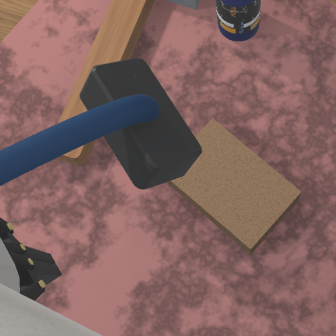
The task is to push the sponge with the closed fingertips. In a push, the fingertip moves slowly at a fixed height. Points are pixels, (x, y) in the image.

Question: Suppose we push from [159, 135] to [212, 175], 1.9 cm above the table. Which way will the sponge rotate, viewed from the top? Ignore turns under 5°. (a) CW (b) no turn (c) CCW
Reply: b
